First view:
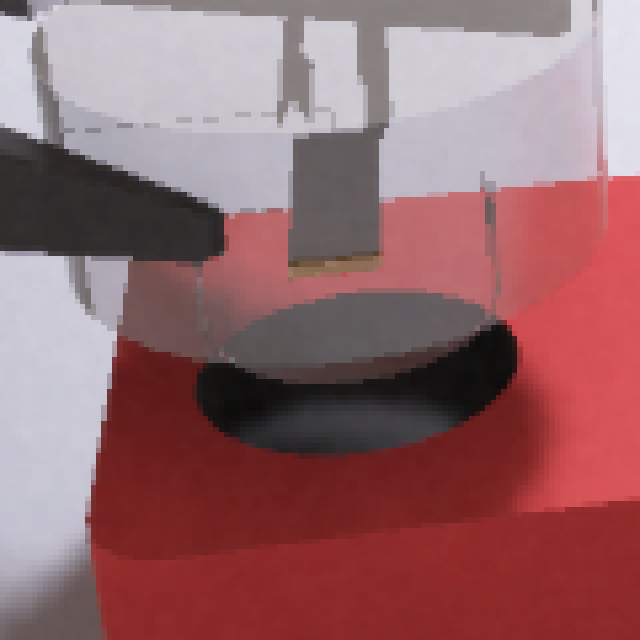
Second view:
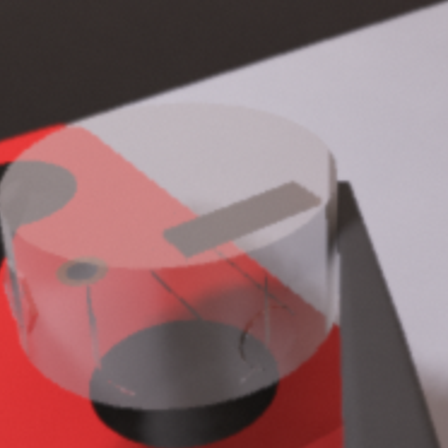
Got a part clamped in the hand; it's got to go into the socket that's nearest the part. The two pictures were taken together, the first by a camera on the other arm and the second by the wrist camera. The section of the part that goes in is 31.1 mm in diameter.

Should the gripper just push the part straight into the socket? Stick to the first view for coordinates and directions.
Yes. It's lined up and straight, so slide it straight in.
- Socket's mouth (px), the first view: (359, 367)
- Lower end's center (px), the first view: (353, 309)
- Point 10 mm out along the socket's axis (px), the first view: (351, 286)
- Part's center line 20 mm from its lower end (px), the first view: (336, 140)
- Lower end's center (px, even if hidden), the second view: (181, 344)
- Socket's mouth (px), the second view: (184, 378)
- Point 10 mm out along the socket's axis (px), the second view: (180, 331)
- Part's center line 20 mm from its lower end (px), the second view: (174, 245)
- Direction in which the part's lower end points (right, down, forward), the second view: [0.05, 0.95, 0.31]
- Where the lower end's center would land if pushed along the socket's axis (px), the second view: (184, 378)
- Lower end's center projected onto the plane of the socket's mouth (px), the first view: (359, 367)
